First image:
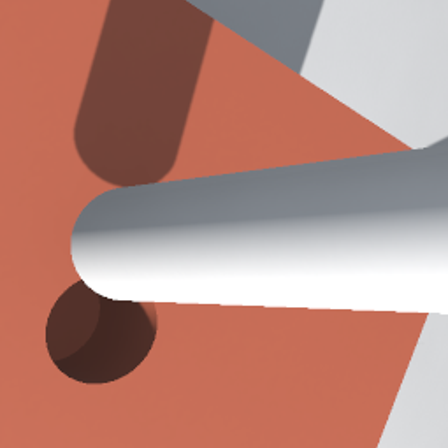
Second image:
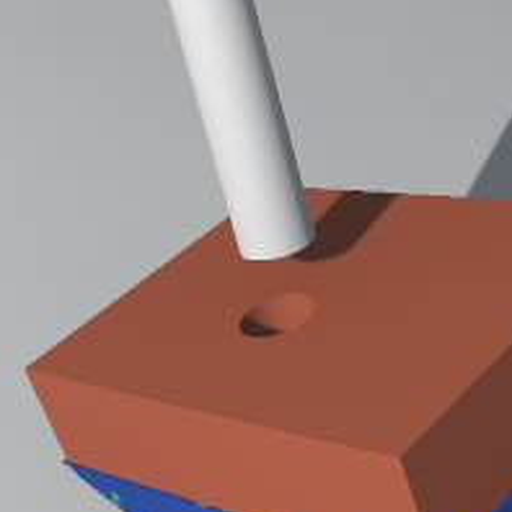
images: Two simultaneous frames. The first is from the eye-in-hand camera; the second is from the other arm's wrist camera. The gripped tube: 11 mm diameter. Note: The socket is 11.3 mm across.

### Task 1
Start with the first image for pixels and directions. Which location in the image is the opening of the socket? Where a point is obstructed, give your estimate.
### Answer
(103, 328)
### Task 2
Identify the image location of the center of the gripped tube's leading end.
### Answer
(128, 243)
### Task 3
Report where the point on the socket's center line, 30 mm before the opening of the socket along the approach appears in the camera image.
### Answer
(246, 369)
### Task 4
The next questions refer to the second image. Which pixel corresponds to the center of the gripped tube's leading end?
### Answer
(277, 243)
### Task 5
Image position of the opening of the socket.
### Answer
(277, 314)
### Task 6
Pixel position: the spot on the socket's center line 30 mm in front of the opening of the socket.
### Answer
(206, 121)
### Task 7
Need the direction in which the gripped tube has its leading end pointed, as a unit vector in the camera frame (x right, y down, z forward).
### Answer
[0.25, 0.91, 0.34]
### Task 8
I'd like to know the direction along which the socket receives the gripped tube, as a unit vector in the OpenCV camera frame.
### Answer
[0.32, 0.87, 0.38]
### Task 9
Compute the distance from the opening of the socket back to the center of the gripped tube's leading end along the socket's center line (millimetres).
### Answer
7 mm
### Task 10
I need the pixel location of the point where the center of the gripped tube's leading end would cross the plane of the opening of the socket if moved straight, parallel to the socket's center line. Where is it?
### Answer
(292, 282)
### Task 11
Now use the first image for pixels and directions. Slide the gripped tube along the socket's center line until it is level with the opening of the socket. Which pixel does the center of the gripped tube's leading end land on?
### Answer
(102, 240)
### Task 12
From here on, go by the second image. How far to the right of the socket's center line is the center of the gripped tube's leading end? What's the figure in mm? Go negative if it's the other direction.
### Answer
3
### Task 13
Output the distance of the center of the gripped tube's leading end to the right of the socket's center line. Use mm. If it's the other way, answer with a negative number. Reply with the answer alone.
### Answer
3
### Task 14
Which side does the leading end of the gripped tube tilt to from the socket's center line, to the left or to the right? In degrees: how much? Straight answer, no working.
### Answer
Left, 4°
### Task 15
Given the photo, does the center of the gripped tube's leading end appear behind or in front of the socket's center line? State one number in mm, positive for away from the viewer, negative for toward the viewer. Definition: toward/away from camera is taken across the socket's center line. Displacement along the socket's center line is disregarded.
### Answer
8
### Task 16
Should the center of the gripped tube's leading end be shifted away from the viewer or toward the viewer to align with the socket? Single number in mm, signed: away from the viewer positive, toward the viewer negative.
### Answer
-8
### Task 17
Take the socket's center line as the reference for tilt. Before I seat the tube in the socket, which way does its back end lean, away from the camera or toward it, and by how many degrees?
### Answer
Away from the camera, by 2 degrees.
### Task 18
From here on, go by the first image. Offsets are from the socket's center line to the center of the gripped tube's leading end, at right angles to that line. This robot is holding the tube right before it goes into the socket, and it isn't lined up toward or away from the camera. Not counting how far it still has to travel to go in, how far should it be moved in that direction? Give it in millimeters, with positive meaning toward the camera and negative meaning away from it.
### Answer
-3 mm
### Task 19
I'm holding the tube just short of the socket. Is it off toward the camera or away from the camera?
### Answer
It's off toward the camera.
